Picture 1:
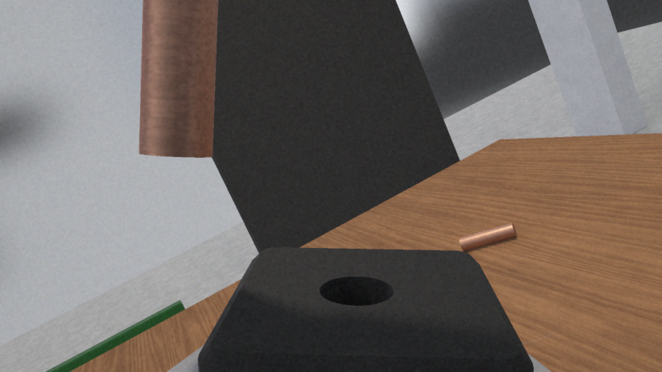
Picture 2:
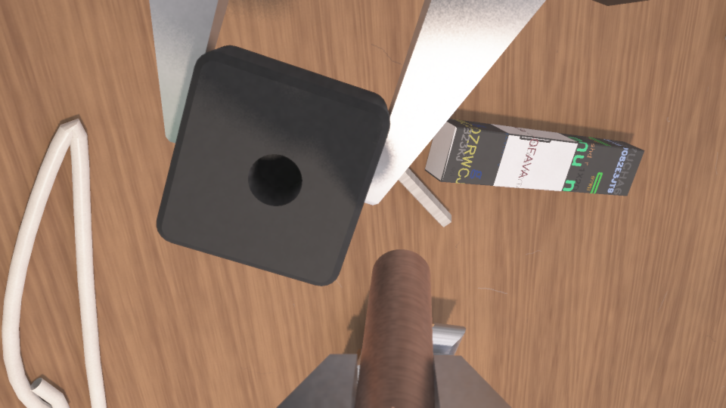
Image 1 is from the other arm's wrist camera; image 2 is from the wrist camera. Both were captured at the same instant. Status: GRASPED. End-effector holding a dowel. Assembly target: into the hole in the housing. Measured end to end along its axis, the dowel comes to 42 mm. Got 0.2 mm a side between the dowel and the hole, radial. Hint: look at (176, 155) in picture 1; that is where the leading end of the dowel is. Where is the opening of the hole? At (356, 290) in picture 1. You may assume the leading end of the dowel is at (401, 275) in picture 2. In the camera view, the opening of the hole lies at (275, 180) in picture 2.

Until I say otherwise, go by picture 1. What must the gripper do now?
Tilt the dowel's tail end 4° to the left and 7° nearer to the camera, pivoting on its tip. Move the dowel 27.2 mm to the right and 9.0 mm nearer to the camera. Then slide it straight in.
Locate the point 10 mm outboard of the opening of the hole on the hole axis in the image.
(357, 228)
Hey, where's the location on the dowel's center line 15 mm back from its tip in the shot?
(179, 57)
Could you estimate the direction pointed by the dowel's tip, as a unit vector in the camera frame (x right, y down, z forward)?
[-0.06, 0.99, 0.09]
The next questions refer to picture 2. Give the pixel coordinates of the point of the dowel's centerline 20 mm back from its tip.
(398, 339)
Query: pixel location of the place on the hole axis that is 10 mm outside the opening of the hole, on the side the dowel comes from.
(268, 194)
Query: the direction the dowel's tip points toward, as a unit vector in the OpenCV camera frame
[0.07, -0.41, 0.91]
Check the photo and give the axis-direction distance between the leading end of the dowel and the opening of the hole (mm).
20.2 mm
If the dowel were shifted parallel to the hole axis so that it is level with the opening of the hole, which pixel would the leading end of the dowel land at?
(395, 236)
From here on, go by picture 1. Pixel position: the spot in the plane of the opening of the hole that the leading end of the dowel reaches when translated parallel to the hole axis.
(183, 276)
